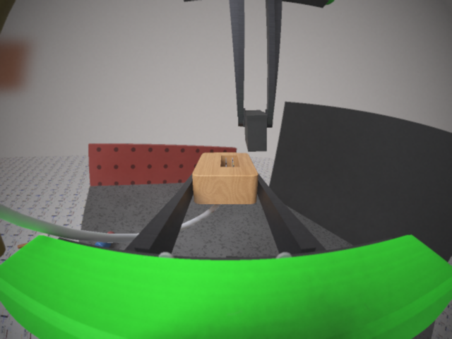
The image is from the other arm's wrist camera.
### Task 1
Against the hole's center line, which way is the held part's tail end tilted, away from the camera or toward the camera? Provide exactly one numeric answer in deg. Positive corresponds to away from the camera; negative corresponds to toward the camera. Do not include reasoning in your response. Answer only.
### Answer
-5

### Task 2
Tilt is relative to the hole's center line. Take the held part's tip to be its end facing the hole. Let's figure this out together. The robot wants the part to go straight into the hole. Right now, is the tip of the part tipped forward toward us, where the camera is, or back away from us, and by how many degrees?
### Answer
Back away from us, 5 degrees.

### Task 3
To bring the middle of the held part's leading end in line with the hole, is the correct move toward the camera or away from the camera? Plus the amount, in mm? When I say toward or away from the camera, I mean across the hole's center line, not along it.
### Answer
Hard to tell from this view: somewhere between 13.0 mm toward and 1.0 mm away. A closer look or another angle would help.

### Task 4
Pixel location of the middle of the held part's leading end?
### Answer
(254,144)

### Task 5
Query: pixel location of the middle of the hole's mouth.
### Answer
(229,160)

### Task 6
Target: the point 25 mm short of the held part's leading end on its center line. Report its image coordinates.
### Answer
(254,115)

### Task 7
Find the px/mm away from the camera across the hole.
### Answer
0.3

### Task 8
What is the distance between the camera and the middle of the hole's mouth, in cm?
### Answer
17.2 cm

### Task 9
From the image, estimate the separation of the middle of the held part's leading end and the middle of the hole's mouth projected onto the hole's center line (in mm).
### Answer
13.5 mm

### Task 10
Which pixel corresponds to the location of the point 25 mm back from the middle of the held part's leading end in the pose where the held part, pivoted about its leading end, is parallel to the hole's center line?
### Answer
(255,115)

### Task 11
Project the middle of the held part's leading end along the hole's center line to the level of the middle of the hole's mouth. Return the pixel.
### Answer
(254,160)
